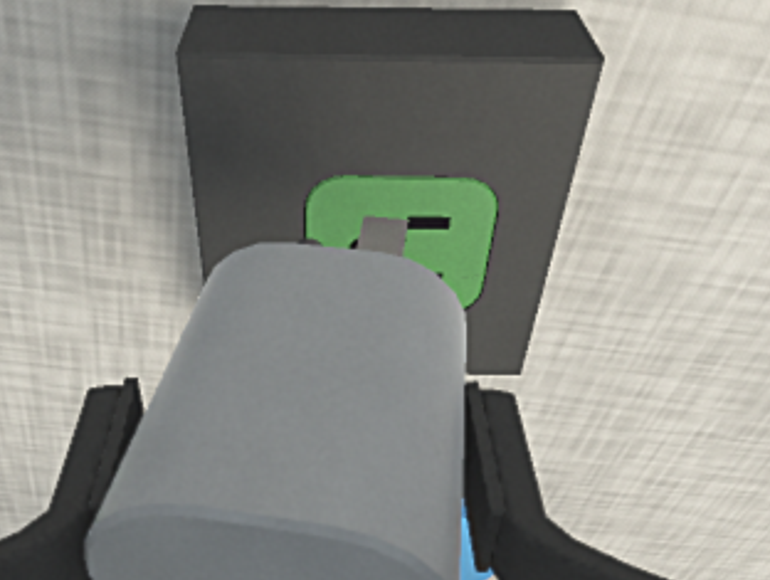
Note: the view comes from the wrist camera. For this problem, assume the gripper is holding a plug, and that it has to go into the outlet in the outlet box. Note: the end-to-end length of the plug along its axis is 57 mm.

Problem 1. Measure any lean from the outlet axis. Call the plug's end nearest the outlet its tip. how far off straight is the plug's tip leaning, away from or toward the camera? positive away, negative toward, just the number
+4°
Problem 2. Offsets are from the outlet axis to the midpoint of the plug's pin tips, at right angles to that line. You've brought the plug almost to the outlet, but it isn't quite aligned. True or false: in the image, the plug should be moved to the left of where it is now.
False
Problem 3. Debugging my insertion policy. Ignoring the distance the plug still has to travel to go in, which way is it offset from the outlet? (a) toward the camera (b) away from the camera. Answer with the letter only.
a
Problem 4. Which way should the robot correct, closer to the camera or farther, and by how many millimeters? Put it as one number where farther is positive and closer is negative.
+16.4 mm
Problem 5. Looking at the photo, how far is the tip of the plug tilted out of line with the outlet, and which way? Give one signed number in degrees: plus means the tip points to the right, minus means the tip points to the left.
8°
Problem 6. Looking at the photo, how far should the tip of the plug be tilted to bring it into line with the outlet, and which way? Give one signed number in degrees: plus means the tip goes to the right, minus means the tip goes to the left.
-8°
